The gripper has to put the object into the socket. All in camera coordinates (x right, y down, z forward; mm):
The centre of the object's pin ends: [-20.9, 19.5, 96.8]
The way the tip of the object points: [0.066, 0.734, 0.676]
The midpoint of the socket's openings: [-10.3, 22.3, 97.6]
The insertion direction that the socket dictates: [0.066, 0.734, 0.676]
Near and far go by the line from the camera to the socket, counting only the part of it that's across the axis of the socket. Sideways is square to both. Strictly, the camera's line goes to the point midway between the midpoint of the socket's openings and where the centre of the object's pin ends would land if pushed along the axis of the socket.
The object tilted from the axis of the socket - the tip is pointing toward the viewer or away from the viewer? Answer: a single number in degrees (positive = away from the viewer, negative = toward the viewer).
0.0
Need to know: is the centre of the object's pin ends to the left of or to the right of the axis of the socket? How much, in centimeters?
0.9 cm left
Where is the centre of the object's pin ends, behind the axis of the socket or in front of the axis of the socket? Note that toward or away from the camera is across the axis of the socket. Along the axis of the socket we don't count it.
behind
